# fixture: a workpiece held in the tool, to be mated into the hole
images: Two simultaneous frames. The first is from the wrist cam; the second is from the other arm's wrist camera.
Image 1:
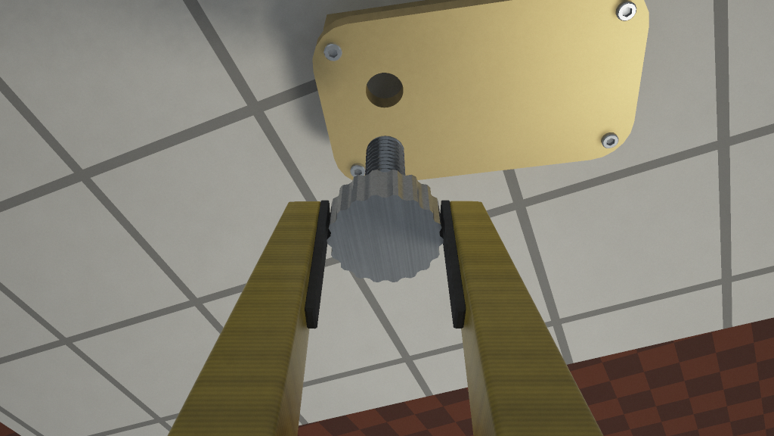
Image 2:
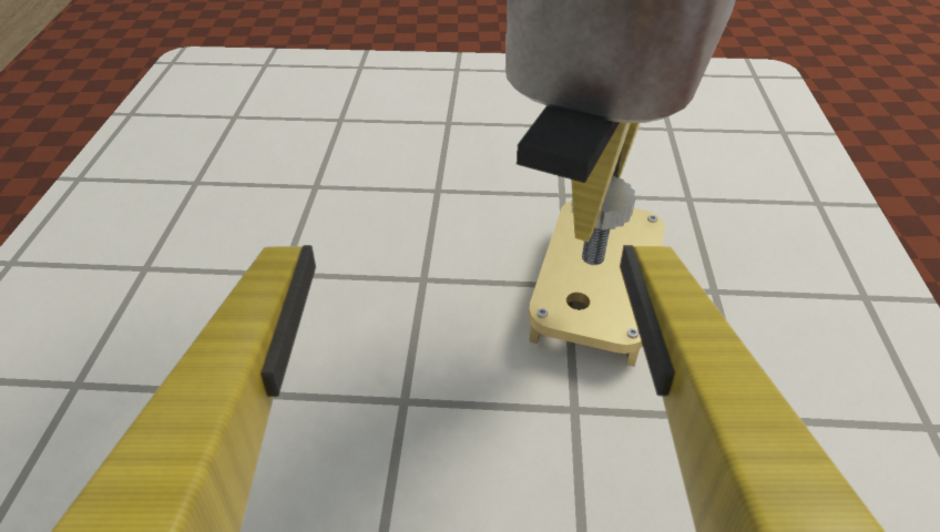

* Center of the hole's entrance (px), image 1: (384, 90)
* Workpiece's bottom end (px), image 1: (385, 151)
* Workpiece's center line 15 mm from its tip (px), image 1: (385, 194)
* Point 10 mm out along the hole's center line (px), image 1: (384, 110)
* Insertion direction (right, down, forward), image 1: [0.00, -0.62, 0.78]
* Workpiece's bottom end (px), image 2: (593, 258)
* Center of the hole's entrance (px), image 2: (578, 301)
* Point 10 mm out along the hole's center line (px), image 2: (581, 281)
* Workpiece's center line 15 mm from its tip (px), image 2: (598, 224)
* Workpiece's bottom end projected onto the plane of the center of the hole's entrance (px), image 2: (585, 302)
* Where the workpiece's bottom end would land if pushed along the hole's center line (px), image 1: (385, 100)

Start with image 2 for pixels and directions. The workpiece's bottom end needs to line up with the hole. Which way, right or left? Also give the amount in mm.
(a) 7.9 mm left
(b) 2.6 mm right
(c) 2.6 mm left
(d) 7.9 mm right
c

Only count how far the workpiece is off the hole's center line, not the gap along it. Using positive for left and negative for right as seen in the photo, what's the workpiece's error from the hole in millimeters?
-2.6 mm

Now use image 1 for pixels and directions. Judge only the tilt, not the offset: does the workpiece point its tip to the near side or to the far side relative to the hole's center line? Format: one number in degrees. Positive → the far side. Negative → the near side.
0

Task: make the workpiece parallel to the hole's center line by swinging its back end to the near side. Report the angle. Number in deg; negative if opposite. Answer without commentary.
0
